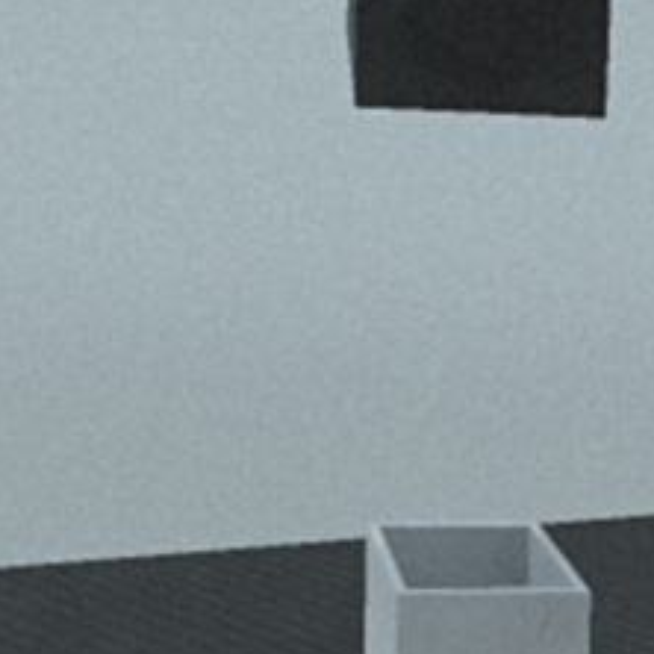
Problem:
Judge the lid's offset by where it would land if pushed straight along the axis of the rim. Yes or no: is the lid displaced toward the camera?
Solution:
Yes
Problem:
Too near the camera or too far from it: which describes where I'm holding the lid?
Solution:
Too near the camera.
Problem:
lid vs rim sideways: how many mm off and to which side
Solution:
1.2 mm, left
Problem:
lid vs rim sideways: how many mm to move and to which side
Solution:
1.2 mm, right
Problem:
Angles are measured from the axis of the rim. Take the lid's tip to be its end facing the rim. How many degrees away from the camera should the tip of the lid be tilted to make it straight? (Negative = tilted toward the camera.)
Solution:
-8°
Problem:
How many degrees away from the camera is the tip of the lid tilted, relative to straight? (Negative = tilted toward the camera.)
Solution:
8°
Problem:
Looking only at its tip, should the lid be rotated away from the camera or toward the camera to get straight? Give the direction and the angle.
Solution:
Toward the camera, 8°
